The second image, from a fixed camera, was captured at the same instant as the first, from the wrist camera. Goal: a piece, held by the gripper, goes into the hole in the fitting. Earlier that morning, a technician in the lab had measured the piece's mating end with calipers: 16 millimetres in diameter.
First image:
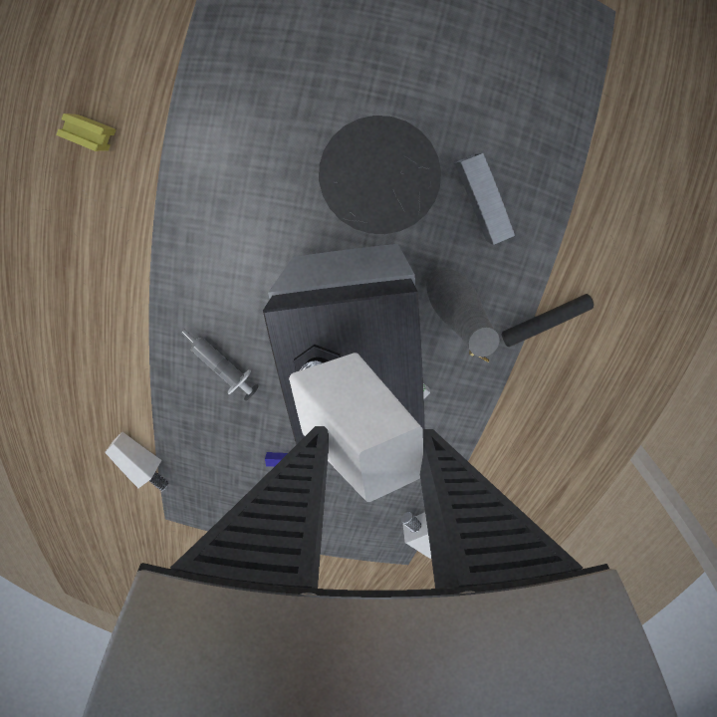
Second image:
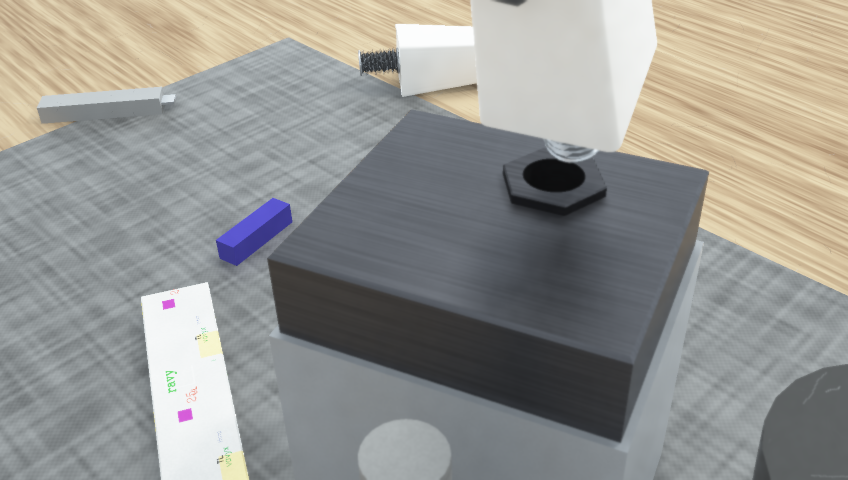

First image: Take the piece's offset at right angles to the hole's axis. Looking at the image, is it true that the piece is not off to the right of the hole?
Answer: Yes

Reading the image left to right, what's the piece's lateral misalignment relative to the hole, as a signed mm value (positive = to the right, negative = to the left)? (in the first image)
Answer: -2.7 mm

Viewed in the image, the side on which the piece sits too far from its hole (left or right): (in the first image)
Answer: Left

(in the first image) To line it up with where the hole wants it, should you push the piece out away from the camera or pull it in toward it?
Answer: Push out

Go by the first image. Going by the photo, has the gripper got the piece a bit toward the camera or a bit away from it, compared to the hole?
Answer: A bit toward the camera, 3.7 mm.

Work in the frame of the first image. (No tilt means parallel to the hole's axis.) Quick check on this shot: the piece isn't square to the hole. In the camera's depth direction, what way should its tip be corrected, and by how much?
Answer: Toward the camera, 9.8°

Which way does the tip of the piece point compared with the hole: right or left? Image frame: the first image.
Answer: Left

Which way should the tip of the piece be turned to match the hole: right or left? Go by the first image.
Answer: Right

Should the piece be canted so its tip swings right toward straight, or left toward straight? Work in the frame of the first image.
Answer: Right
